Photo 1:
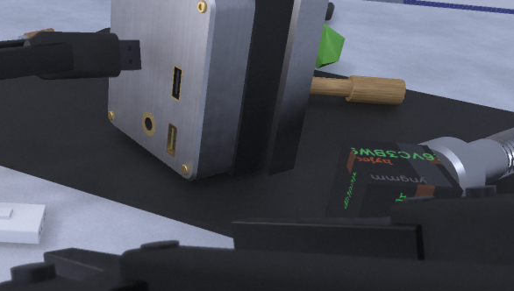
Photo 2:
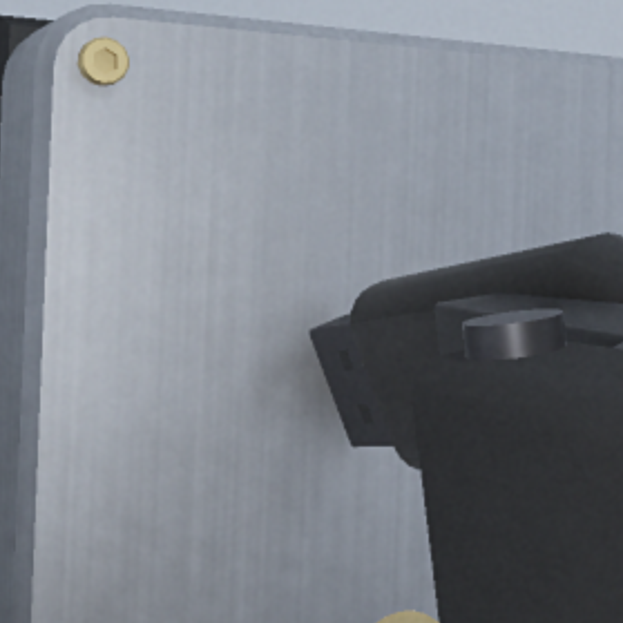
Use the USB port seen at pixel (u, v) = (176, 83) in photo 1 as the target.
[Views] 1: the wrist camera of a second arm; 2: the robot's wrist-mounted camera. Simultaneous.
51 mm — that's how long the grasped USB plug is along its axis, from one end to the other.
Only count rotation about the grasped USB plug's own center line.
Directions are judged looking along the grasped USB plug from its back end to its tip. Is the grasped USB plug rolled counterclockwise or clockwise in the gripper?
counterclockwise
